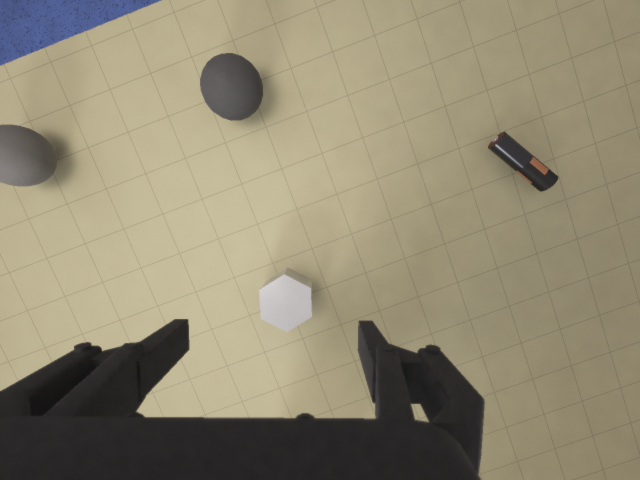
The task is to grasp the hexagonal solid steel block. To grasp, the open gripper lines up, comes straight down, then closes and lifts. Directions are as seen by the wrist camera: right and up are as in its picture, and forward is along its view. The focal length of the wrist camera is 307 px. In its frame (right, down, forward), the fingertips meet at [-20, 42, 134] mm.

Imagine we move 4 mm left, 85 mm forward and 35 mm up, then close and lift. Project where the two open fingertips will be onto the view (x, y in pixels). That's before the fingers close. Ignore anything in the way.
[234, 249] and [337, 250]

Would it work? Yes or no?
No
